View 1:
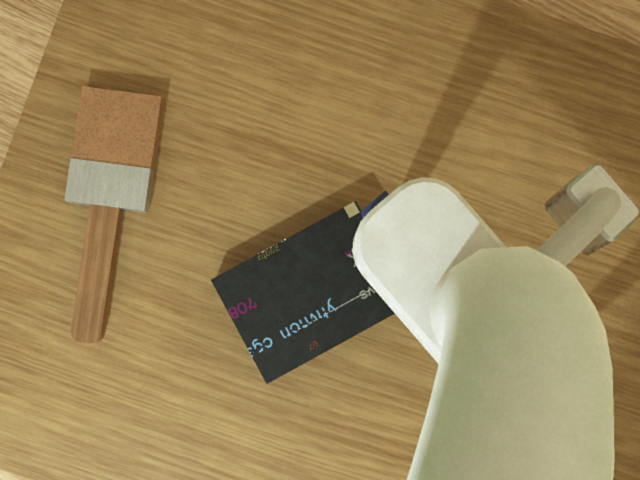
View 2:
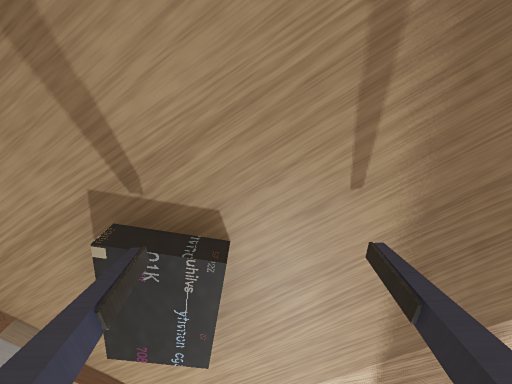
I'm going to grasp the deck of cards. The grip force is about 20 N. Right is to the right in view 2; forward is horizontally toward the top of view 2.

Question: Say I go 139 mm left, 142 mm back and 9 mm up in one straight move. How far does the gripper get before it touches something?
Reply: All the way
